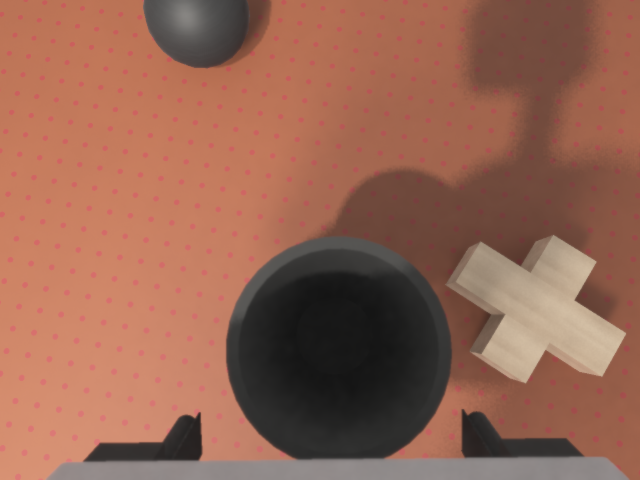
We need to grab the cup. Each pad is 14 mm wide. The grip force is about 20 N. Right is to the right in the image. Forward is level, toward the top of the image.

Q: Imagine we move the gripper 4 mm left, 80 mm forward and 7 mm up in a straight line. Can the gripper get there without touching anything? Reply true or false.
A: true
